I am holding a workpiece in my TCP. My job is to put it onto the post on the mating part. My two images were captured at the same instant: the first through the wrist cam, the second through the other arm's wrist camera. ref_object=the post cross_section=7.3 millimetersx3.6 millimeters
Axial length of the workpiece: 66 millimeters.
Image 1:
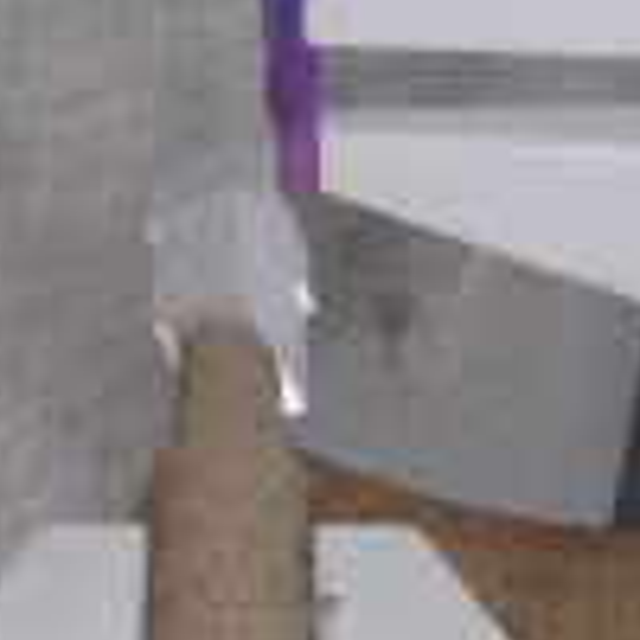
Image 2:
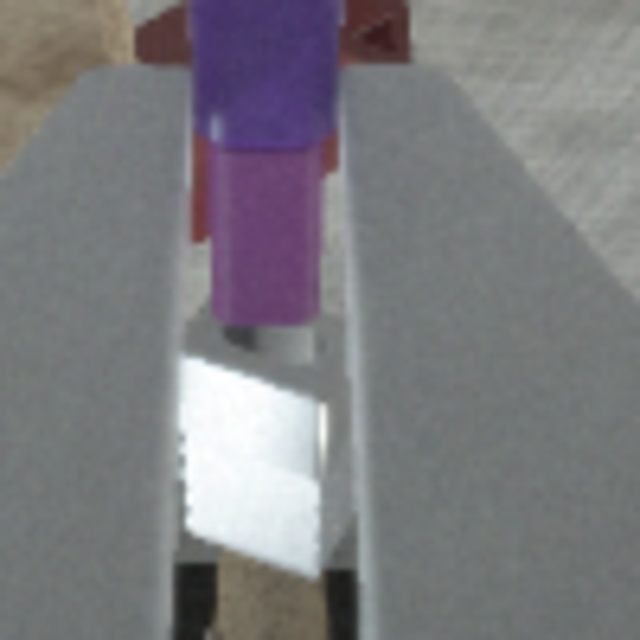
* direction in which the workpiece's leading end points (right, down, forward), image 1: [-0.01, -0.31, 0.95]
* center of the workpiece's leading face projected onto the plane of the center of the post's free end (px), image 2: (271, 258)
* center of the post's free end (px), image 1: (300, 168)
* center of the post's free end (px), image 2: (266, 316)

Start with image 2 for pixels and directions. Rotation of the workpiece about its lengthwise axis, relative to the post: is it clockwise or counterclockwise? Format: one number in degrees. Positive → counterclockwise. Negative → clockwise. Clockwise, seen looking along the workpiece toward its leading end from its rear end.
26.6

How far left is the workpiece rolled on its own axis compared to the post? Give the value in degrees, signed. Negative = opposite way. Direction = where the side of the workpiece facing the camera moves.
26.6
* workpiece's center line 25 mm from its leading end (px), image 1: (230, 377)
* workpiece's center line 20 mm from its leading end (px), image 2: (271, 501)
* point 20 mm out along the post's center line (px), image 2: (266, 496)
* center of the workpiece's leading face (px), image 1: (231, 215)

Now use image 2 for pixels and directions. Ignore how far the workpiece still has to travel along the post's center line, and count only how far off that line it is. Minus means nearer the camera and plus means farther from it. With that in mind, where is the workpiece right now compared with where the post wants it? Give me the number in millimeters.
+6.1 mm

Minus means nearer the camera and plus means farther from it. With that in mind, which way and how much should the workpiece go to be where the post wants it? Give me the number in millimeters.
-6.1 mm
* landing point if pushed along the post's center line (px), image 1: (231, 172)
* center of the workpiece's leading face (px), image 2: (271, 336)

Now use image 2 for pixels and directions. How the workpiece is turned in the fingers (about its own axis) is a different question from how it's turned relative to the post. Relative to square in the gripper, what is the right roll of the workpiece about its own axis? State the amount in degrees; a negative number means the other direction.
-26.6

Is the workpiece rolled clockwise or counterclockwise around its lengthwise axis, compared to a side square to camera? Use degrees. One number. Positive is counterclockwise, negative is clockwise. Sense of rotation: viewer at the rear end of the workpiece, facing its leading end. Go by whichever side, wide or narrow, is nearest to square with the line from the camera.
26.3

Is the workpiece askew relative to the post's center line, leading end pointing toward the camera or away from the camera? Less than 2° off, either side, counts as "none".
none
